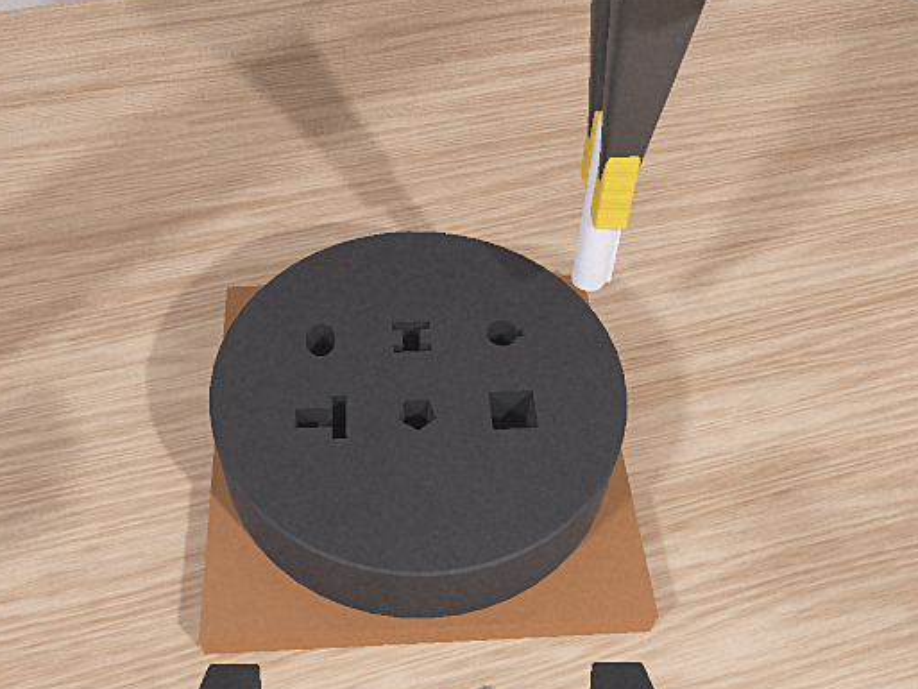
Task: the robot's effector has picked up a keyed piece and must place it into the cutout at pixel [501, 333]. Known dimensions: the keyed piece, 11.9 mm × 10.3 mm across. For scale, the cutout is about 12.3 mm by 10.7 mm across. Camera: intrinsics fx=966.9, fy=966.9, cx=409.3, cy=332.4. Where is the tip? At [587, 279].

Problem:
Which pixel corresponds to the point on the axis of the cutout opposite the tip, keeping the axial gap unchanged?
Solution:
[508, 283]

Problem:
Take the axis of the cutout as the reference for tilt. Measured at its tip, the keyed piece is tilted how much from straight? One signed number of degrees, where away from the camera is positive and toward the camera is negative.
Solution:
-5°

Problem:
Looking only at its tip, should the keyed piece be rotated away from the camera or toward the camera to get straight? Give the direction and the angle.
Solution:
Away from the camera, 5°

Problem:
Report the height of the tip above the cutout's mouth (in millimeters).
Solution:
25.1 mm

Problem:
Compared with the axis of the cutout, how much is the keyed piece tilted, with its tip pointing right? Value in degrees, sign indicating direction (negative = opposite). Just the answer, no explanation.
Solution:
2

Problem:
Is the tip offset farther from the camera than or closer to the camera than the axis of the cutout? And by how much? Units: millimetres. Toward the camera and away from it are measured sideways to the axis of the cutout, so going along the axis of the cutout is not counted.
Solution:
Farther, 7.4 mm

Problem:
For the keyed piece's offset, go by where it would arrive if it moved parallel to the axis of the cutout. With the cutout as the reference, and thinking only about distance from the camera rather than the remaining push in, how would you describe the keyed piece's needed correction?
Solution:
Closer to the camera

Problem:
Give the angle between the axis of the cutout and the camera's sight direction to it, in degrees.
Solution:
38°

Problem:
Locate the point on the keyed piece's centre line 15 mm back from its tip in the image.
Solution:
[594, 243]

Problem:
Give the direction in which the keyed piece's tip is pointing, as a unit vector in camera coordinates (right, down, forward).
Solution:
[0.00, 0.68, 0.73]
